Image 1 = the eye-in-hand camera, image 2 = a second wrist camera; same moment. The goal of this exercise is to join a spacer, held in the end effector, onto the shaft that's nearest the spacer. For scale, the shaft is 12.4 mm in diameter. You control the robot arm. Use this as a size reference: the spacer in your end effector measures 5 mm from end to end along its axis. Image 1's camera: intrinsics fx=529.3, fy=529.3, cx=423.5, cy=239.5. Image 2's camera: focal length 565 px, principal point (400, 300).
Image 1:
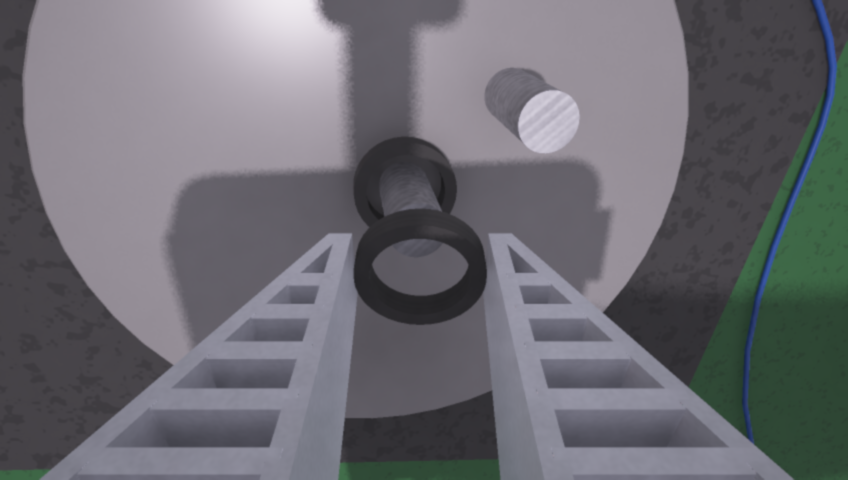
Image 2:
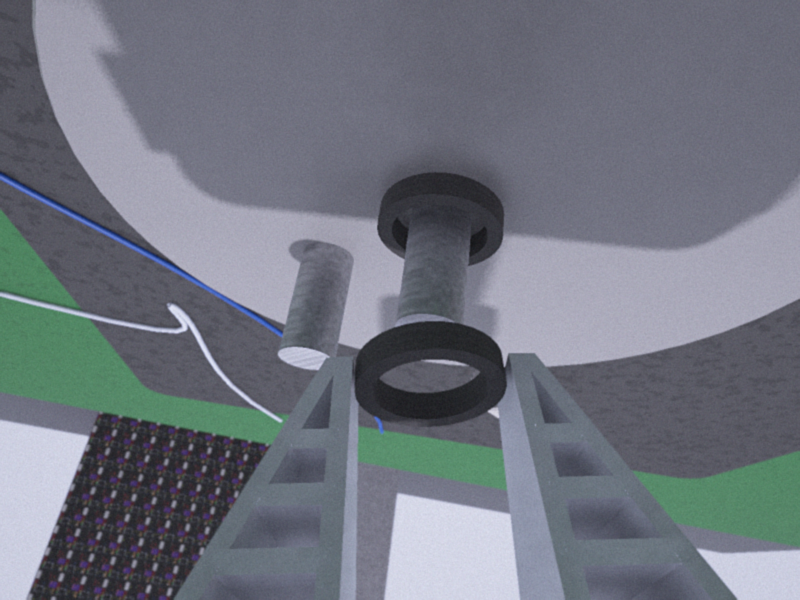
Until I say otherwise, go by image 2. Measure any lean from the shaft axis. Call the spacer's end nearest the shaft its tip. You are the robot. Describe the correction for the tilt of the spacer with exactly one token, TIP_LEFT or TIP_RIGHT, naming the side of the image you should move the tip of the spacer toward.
TIP_RIGHT

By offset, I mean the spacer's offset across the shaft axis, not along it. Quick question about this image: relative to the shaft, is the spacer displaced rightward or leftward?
It's displaced rightward.

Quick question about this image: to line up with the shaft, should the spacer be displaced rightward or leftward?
It should be displaced leftward.

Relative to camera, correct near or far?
Far

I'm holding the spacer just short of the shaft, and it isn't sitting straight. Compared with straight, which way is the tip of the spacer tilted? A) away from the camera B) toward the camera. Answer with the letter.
A

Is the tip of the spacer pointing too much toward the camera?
No
